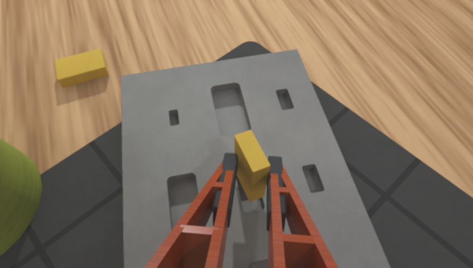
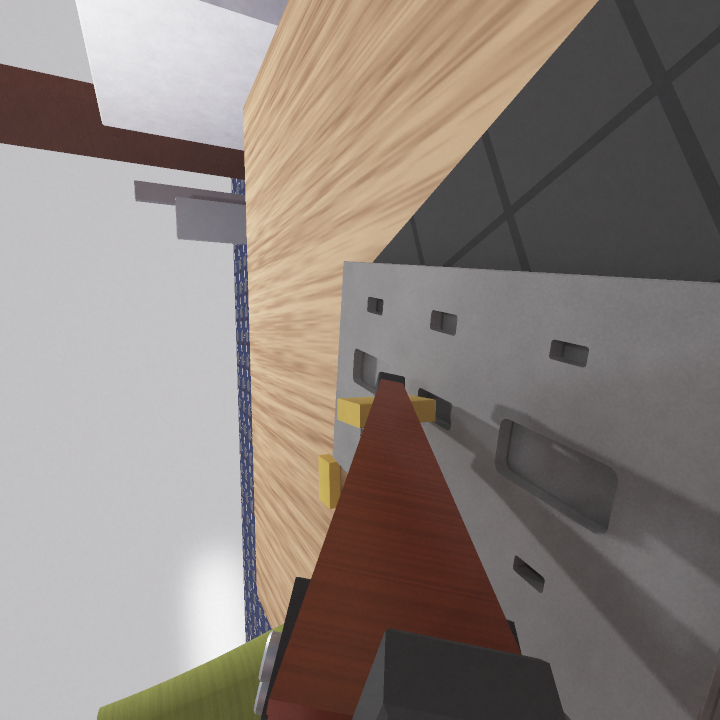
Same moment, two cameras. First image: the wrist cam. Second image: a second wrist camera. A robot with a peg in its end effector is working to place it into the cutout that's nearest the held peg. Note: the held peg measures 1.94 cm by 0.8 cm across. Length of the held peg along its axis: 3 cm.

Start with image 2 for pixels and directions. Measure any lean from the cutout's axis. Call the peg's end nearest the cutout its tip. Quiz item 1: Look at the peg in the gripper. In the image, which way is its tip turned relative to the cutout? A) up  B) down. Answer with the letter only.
B
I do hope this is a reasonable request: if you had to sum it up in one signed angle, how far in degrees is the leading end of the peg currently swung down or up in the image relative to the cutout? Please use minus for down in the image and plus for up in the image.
-2°
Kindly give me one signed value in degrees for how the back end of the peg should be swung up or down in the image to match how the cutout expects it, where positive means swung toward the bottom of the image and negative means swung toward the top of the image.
+2°
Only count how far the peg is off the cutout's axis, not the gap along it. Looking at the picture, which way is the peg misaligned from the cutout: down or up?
Up
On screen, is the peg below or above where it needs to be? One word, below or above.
above
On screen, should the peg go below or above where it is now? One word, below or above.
below
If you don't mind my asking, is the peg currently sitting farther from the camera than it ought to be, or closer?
farther
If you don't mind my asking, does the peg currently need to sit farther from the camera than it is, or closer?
closer
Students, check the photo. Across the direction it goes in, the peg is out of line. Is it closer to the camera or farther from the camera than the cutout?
Farther
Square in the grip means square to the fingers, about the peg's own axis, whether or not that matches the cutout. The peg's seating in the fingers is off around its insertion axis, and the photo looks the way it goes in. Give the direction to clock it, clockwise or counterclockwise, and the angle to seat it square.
clockwise, 28°
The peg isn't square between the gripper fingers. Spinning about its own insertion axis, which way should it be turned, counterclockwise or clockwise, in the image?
clockwise
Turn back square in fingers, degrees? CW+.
+28°
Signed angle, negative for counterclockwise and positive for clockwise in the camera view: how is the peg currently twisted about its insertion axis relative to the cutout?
-12°
